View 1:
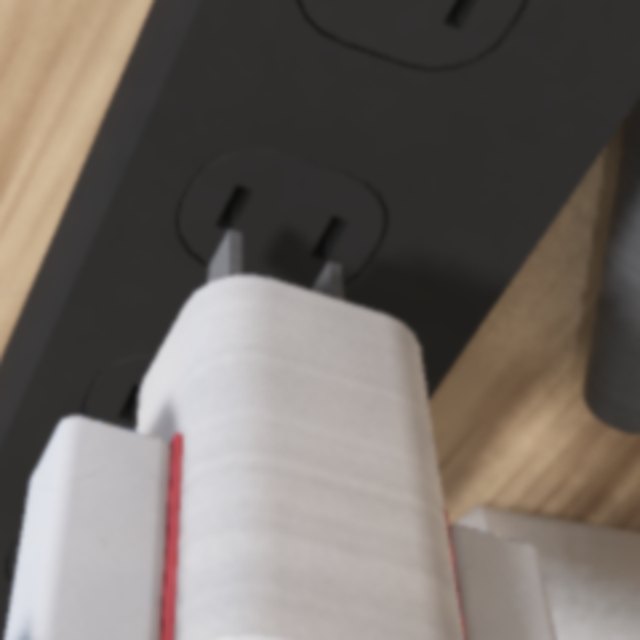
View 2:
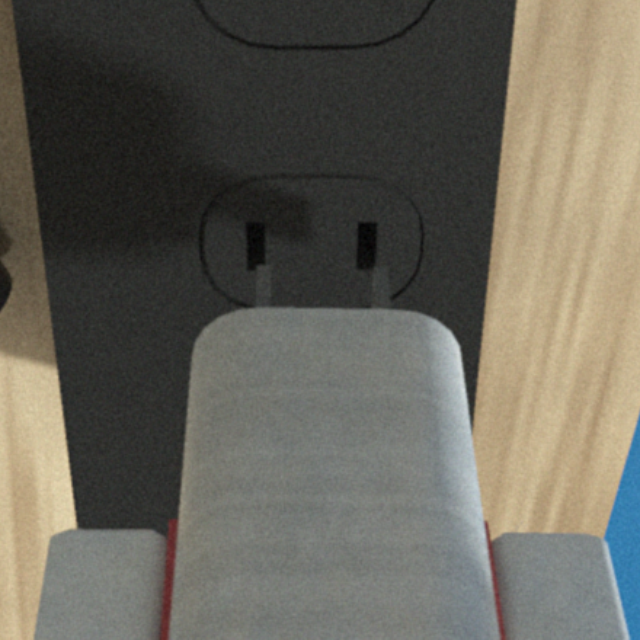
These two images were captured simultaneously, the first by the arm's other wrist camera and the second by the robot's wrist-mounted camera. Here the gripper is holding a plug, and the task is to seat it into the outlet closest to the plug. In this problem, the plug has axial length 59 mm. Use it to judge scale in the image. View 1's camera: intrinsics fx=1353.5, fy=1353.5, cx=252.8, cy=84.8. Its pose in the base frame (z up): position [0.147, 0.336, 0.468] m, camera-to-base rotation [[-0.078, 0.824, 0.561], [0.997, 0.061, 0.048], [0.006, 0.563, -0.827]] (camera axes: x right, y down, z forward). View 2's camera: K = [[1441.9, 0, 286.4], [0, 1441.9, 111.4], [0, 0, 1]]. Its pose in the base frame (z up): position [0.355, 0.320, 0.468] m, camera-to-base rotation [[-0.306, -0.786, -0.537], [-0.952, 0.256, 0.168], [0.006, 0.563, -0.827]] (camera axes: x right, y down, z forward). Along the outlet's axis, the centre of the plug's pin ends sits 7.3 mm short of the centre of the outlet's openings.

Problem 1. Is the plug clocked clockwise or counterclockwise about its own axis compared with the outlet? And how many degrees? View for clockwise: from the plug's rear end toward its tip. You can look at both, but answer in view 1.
clockwise, 1.1°

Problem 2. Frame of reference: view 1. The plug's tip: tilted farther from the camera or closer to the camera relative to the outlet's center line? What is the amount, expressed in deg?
closer, 0.5°

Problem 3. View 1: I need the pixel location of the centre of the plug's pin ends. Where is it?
(274, 263)

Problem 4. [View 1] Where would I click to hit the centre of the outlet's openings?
(282, 223)

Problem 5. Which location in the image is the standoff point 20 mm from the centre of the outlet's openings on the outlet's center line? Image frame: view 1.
(286, 340)

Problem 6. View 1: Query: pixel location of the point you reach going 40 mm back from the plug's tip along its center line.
(284, 553)

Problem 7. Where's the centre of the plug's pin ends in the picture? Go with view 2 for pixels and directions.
(321, 286)

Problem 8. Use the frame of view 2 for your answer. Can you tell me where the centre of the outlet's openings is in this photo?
(311, 246)

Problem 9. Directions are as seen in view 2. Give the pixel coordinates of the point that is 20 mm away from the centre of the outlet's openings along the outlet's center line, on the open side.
(315, 370)

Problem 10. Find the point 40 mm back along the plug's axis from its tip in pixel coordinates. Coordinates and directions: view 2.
(329, 588)

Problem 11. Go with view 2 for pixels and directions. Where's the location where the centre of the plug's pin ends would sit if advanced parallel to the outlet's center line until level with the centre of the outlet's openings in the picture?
(319, 243)

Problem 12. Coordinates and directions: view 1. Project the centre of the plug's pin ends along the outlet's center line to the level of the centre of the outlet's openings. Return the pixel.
(273, 223)

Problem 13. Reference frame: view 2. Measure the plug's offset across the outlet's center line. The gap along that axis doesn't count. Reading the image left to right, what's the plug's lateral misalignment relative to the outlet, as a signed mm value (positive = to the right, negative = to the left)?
+1 mm

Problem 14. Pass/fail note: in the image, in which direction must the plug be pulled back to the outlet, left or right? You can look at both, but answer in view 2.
Left
